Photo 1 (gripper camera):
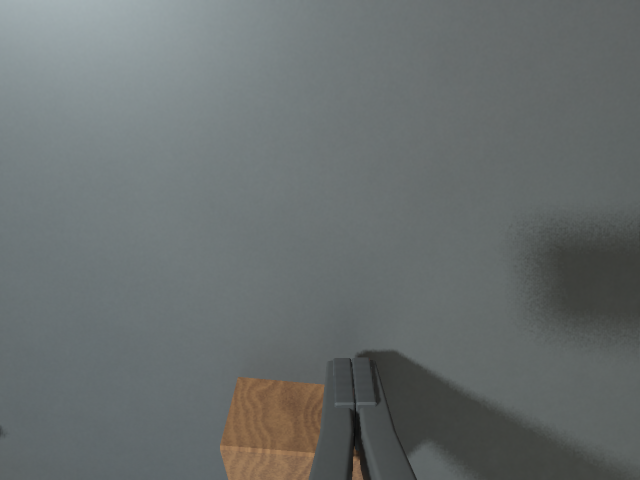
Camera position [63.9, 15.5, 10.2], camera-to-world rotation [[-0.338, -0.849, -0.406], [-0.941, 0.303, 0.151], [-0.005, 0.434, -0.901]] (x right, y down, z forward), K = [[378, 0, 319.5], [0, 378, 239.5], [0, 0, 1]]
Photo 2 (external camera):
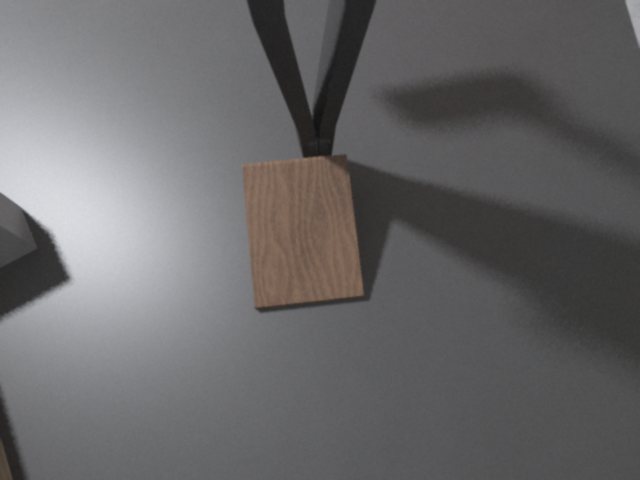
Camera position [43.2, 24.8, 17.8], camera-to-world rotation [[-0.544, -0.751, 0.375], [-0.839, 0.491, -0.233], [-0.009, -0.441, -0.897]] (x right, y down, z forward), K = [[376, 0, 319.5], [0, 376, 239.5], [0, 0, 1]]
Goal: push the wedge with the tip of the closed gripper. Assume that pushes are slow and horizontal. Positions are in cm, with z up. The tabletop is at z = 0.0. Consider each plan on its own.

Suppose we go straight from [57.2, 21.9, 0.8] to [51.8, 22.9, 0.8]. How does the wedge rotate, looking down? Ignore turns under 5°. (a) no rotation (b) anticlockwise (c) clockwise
b

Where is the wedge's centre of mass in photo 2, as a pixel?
[300, 218]

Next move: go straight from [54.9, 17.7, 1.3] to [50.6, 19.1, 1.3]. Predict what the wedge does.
It slides, and turns clockwise by about 40° (seen from above).

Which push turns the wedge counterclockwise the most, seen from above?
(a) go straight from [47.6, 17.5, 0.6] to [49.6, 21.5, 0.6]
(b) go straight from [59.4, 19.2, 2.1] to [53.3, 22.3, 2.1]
(b)

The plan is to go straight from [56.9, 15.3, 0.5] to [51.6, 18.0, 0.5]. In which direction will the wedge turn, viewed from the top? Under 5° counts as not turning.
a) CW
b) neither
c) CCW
a

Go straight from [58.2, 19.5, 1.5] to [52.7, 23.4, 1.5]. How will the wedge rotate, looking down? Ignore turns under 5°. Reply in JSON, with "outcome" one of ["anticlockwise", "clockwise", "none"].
{"outcome": "anticlockwise"}

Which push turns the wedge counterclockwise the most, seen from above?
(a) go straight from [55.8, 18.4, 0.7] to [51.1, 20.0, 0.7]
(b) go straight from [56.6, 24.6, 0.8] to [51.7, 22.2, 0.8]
(b)
